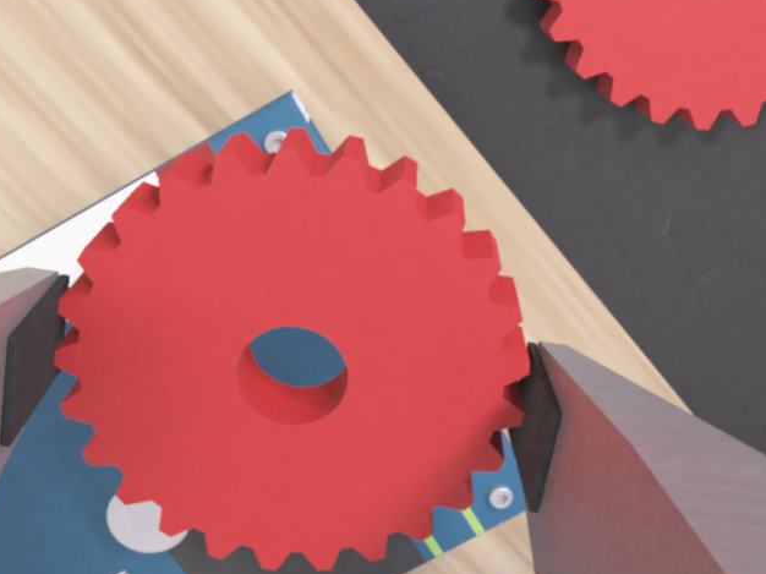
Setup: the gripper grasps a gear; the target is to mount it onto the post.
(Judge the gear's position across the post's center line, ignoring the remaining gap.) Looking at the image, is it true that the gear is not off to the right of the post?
No
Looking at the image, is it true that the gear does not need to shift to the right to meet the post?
Yes
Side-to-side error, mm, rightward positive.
13.6 mm
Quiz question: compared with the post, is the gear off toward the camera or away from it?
Toward it
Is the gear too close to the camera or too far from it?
Too close
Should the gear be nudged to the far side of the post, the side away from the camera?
Yes
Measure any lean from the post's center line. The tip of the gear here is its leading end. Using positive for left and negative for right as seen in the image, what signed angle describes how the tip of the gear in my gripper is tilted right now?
-2.5°
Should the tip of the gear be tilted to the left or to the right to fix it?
The tip should be tilted to the left.
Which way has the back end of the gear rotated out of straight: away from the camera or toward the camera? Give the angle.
Away from the camera, 3.4°
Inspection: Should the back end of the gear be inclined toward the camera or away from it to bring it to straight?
The back end should be inclined 3.4° toward the camera.
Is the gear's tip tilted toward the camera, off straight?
Yes.
